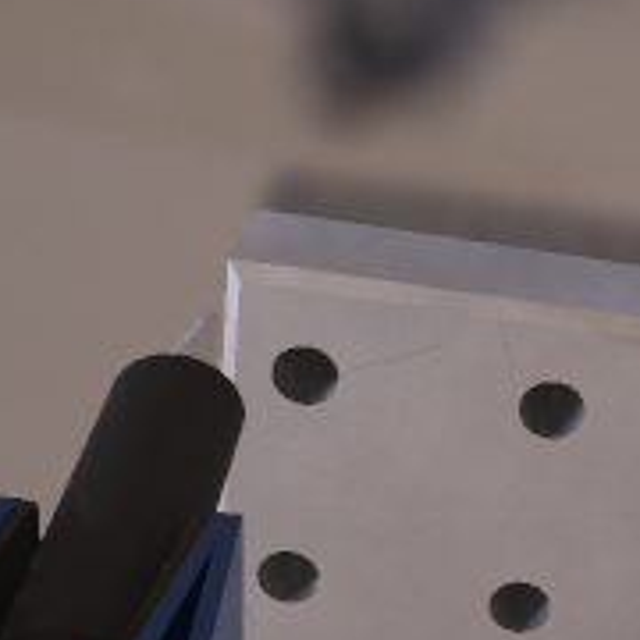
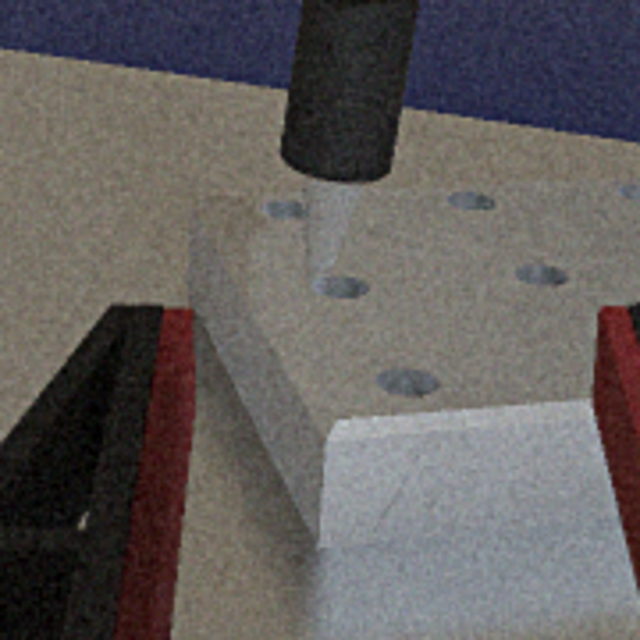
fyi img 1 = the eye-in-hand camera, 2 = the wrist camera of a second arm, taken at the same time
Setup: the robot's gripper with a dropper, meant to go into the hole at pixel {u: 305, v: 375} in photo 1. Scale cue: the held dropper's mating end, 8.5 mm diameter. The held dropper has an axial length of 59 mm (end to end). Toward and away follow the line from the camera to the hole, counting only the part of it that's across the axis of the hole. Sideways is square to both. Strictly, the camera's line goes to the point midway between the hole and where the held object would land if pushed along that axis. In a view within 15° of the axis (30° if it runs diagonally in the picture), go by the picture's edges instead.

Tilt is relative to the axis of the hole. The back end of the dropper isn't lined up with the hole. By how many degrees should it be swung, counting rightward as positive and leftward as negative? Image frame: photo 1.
-4°
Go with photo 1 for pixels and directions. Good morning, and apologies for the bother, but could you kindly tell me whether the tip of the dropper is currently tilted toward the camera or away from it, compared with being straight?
Toward
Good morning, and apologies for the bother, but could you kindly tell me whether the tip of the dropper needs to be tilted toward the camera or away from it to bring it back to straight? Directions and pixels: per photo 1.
Away
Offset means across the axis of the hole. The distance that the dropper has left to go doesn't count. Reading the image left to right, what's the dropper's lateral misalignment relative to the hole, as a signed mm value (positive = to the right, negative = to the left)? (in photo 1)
-13 mm
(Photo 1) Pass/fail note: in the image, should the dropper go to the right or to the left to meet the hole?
To the right
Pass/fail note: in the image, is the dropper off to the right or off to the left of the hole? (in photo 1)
Off to the left
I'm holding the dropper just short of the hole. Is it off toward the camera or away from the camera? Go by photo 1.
It's off toward the camera.
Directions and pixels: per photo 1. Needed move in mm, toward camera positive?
-13 mm
